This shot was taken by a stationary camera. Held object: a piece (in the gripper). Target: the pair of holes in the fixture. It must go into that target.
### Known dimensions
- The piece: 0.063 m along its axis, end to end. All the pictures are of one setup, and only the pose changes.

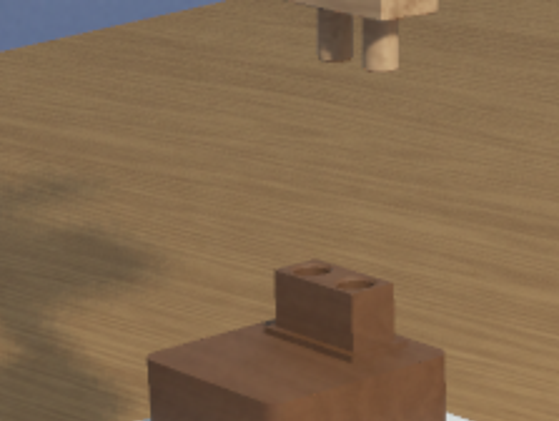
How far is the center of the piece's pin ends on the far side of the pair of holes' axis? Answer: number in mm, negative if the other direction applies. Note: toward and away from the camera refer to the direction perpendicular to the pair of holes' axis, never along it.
-2.1

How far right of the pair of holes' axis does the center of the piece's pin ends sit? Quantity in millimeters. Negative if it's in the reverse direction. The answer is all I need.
7.4

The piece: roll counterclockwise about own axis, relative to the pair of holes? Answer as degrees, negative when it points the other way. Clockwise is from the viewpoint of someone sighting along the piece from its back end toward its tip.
0
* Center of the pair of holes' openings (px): (333, 276)

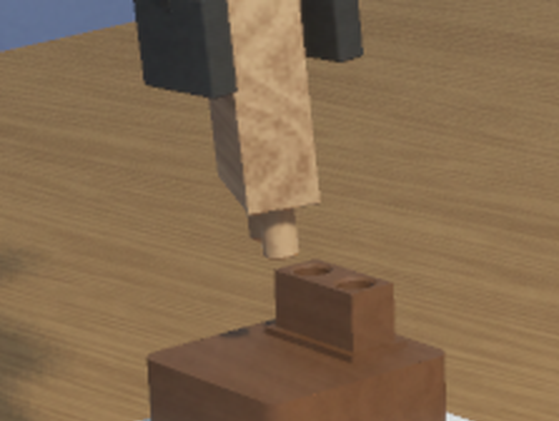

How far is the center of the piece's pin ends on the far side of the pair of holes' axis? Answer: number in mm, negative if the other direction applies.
-12.7

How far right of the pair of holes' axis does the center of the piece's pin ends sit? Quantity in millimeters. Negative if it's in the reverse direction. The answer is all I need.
-13.6

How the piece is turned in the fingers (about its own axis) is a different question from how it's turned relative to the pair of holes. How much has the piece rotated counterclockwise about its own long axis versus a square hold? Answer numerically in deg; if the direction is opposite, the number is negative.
-27

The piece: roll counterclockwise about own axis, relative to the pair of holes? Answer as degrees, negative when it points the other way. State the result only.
-27
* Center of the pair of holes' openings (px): (333, 276)

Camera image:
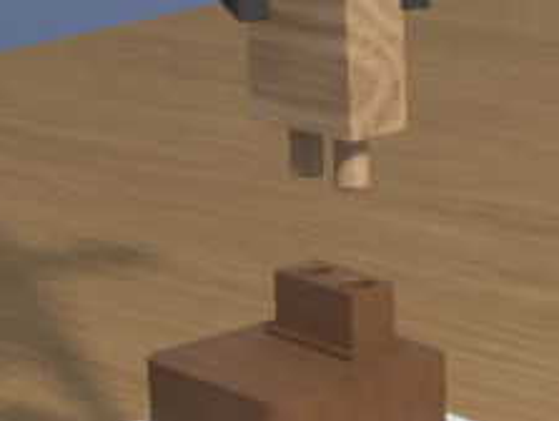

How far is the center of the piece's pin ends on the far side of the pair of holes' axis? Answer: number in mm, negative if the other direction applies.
0.2

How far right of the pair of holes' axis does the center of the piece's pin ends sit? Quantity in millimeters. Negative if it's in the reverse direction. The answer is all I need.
0.0

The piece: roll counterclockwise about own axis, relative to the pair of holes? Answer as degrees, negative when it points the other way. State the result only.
0
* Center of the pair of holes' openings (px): (333, 276)

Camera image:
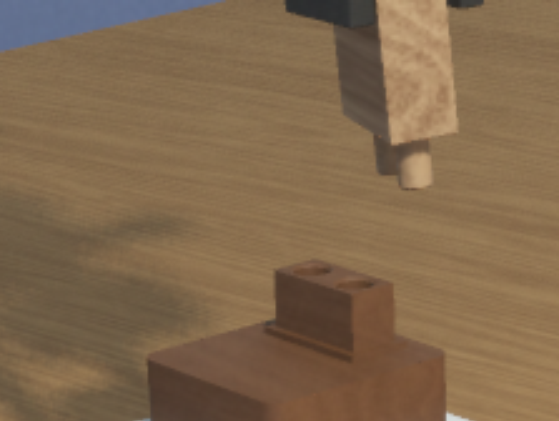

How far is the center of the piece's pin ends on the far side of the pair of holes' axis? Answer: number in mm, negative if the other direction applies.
14.7

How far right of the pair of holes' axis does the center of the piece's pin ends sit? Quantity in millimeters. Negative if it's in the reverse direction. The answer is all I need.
17.9

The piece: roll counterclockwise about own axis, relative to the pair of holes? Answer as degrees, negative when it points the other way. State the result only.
-22
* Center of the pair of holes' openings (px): (333, 276)
